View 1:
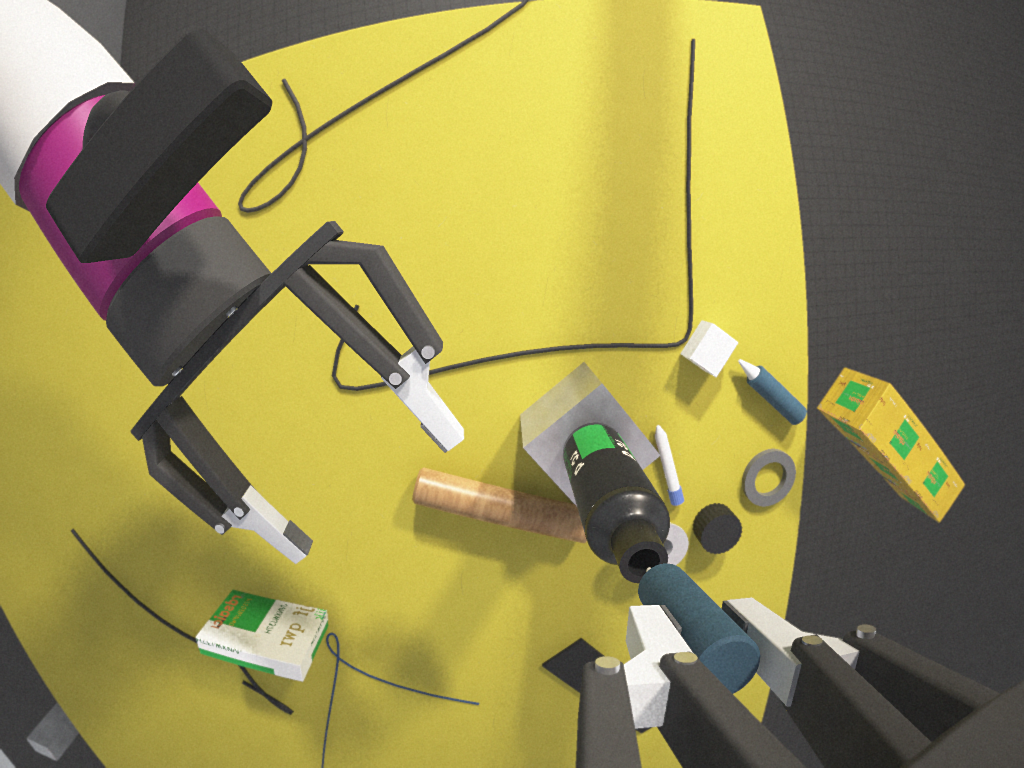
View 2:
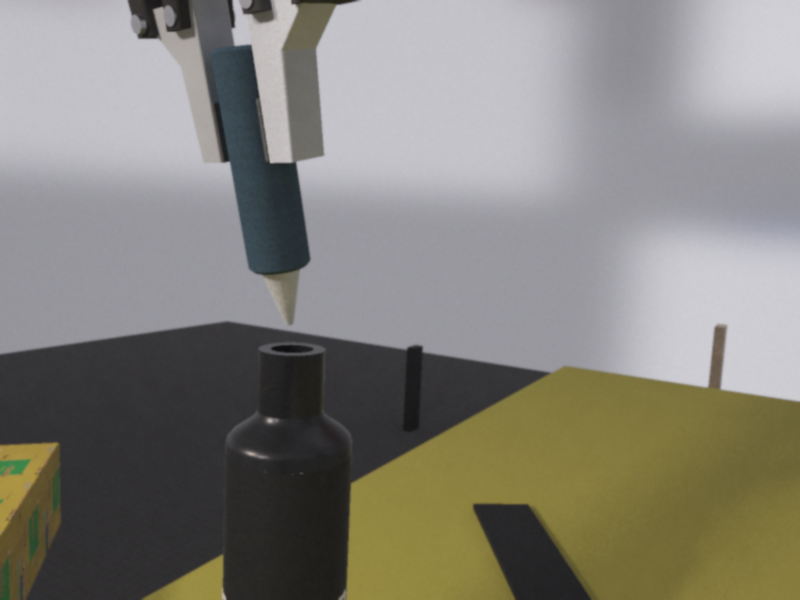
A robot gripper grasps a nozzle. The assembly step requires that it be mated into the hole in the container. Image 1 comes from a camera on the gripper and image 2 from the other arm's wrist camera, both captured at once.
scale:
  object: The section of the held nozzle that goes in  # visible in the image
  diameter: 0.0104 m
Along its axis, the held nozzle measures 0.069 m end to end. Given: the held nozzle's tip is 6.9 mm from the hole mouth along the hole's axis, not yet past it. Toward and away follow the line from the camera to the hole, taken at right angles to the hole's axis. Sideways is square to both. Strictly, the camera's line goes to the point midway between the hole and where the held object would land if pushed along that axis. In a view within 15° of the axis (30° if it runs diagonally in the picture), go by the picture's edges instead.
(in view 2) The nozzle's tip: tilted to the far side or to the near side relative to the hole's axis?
Far side
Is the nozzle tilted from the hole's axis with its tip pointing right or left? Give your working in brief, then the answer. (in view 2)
Tip at [289, 324]
50 mm back along its center line: [258, 132]
If it were straight, that would be at [294, 132]
The difference has a component of 35.2 px left
At about 4.07 px/mm, that's 35.2 / 4.07 = 8.6 mm
Its back end leans asin(8.6 / 50) = 10° that way, so its tip points right
Final answer: Right
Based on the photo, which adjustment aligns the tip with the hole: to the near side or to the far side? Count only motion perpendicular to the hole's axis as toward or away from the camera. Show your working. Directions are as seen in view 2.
View 2: tip at [289, 324], hole at [292, 348]
View 1: tip at [649, 570], hole at [644, 562]
Let g be the gap along the axis, d the offset away from view 2's camera, and s the offset to the right in view 2
s ≈ -0.9 mm
In view 2 it looks 6.6 mm out along the axis: 0.98 g + 0.2 d = 6.6
In view 1 it looks 3.2 mm out along the axis: 0.59 g + 0.76 d + 0.29 s = 3.2
Solving: g = 6.9 mm, d = -0.8 mm
Final answer: Far side
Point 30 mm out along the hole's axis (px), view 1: [667, 614]
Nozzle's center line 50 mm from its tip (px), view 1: [699, 633]
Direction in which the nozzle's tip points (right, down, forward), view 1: [0.00, 0.03, 1.00]
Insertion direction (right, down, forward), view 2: [-0.05, 0.99, 0.12]
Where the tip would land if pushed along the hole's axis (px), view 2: [288, 349]
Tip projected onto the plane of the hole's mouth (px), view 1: [644, 559]
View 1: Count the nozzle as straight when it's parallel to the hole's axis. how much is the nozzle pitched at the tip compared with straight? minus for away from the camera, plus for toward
-13°
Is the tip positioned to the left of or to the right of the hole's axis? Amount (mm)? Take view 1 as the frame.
Right, 0.5 mm
